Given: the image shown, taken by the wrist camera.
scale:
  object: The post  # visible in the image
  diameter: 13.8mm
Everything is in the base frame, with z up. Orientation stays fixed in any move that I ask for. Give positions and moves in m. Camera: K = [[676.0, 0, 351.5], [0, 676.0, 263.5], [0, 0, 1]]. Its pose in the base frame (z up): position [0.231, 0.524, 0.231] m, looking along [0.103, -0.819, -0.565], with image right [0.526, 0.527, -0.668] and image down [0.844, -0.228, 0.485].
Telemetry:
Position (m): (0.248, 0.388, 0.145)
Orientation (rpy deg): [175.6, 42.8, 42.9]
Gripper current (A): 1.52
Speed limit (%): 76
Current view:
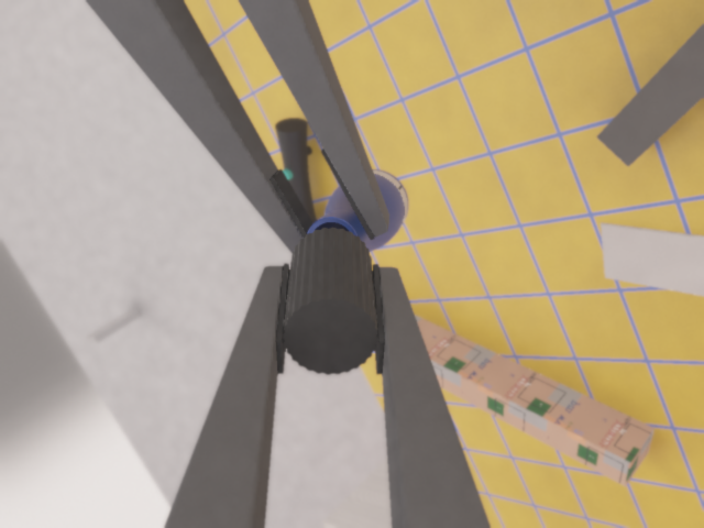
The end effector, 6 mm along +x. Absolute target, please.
(0.254, 0.388, 0.145)
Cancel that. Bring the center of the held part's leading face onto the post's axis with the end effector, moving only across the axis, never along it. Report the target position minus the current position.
(-0.004, 0.001, -0.001)
